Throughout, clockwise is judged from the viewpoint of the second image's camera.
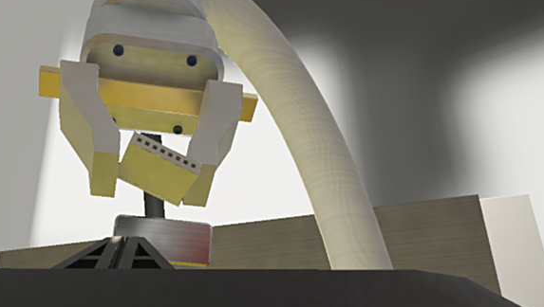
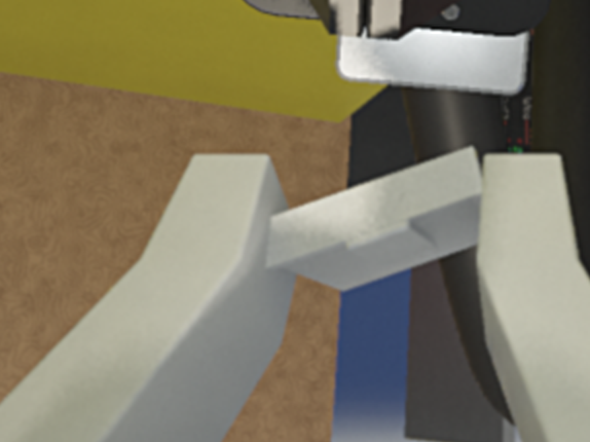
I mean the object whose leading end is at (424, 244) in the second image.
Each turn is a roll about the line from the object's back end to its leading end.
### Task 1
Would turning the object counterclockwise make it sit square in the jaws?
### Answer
no
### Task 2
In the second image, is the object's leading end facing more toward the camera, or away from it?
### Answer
away
